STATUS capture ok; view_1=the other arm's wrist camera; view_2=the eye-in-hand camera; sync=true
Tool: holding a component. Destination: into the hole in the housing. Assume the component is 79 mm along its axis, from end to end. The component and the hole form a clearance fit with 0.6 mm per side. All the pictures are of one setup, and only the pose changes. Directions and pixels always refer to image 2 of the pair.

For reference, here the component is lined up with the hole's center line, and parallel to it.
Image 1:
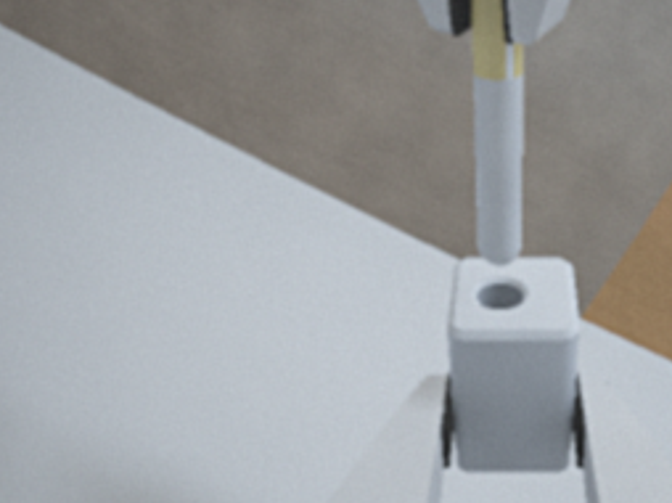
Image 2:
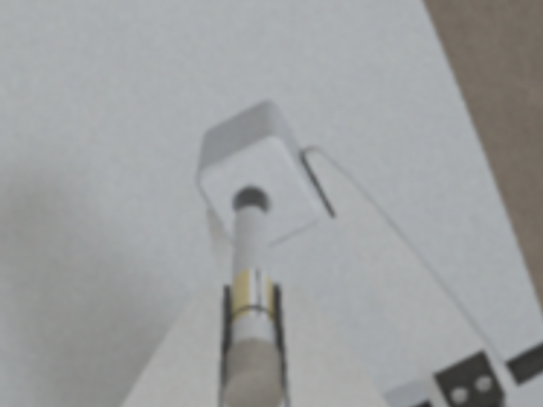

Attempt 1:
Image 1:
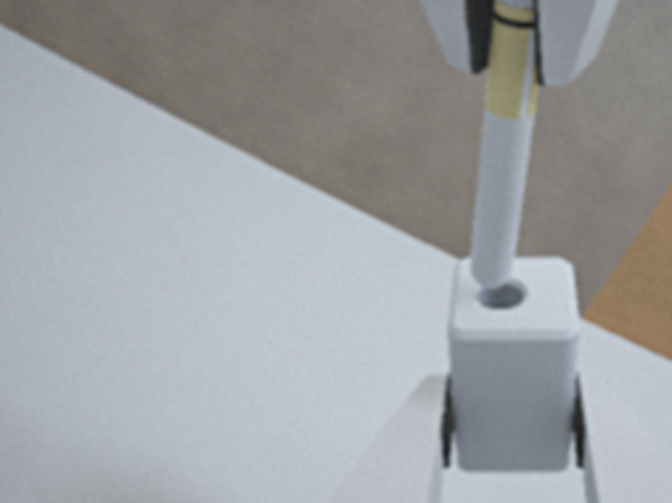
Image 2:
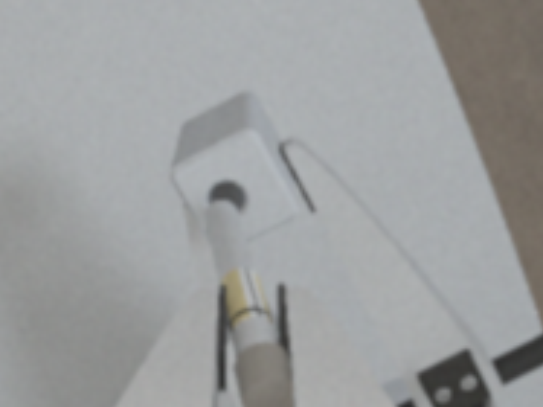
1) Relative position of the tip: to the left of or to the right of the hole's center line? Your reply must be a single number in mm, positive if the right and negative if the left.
-1.5
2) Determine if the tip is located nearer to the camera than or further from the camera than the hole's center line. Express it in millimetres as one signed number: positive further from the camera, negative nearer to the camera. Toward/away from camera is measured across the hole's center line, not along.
1.6
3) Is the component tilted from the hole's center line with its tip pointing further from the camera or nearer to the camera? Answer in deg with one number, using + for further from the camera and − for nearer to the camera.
-1
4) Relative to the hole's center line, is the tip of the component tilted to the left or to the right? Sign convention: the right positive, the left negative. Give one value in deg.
-8
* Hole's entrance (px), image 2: (226, 200)
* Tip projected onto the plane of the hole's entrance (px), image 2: (220, 205)
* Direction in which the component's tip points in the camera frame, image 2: [-0.14, -0.31, 0.94]

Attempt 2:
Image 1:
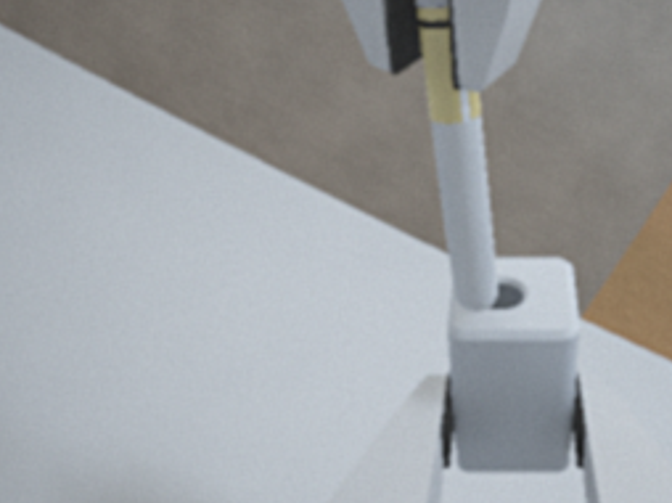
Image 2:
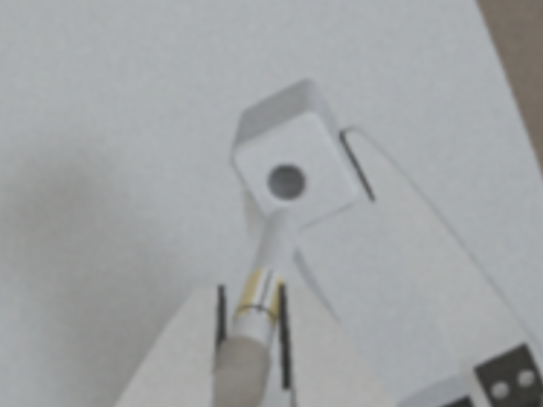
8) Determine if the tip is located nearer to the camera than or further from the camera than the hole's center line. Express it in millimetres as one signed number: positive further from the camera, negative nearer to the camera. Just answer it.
8.6
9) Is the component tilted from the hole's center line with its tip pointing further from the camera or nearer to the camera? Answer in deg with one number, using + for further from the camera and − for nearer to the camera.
0
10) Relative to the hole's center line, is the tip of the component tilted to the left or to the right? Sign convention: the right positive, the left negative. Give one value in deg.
5
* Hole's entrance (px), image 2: (286, 184)
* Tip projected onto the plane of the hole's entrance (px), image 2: (285, 216)
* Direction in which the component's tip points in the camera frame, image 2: [0.15, -0.25, 0.96]

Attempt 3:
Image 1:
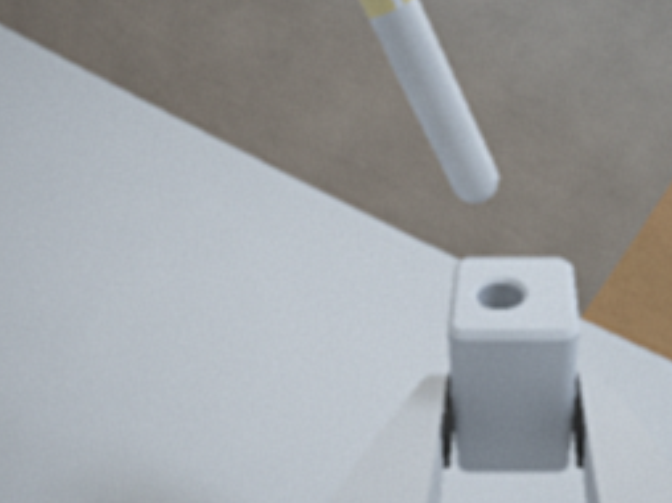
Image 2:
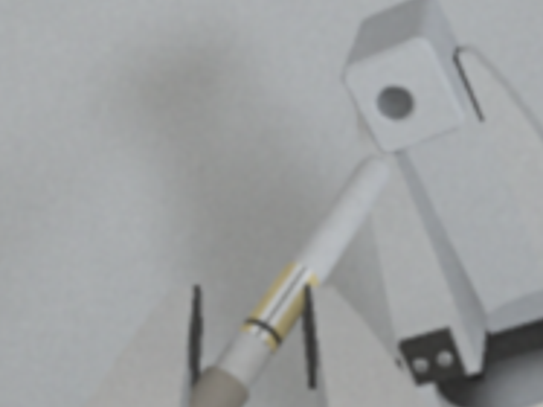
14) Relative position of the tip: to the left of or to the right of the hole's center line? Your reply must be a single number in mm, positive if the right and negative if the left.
-0.2
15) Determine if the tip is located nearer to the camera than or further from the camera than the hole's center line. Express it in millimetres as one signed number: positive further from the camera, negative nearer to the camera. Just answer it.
4.3
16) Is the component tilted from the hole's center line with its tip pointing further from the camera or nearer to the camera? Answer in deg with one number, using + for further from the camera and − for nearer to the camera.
-16
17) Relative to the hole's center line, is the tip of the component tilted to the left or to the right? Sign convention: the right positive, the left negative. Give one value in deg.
15
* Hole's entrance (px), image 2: (394, 105)
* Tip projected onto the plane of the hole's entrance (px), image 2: (390, 119)
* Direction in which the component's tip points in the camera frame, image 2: [0.51, -0.57, 0.64]

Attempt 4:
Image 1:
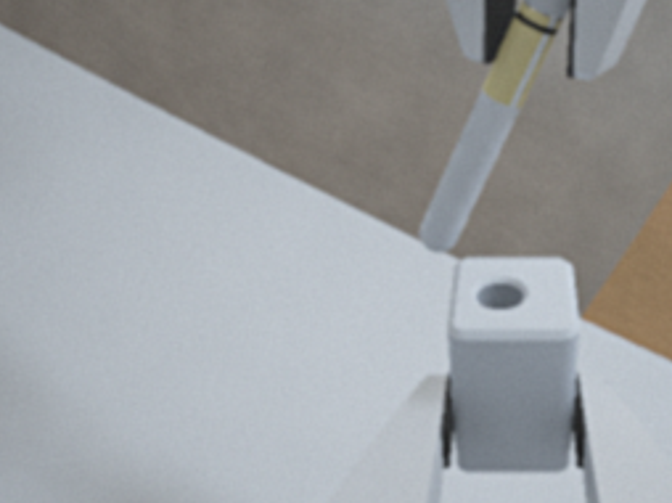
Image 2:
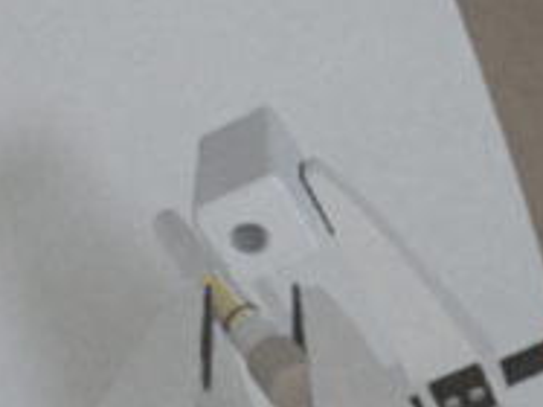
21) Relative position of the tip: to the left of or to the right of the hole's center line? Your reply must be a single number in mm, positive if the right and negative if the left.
-21.3
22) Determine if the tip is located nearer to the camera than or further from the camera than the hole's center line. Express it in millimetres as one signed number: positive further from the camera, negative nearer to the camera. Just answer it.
-5.0
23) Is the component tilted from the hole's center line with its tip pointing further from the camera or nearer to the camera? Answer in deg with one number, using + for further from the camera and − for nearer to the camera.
13
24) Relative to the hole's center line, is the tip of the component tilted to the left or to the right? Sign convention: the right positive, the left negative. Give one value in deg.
-20
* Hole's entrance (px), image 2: (248, 240)
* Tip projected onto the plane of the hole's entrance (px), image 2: (164, 219)
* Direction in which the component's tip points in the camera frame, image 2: [-0.37, -0.26, 0.89]
